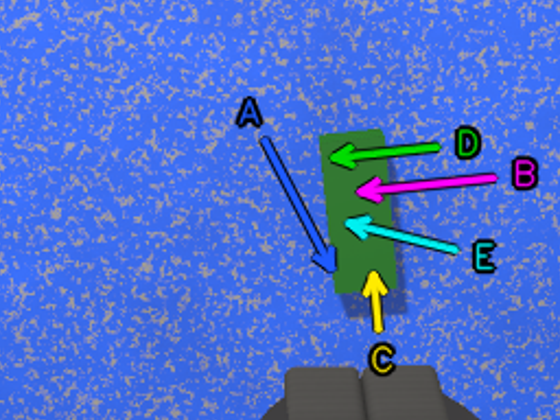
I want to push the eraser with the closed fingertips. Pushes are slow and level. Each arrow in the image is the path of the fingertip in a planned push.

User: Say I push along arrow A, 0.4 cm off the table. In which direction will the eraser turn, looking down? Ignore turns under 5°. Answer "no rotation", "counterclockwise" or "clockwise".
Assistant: counterclockwise
